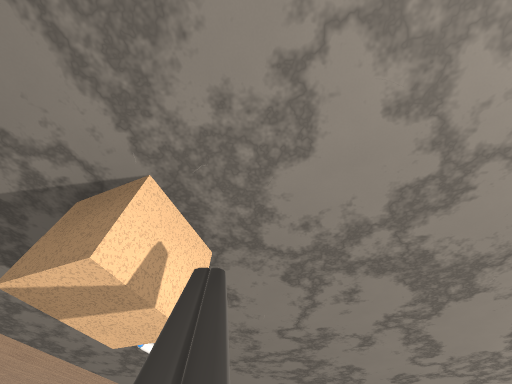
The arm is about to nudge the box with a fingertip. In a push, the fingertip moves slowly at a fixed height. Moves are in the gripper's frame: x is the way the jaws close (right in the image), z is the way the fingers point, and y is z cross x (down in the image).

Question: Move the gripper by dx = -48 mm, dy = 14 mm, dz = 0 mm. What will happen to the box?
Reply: It slides, and turns counterclockwise by about 15° (seen from above).
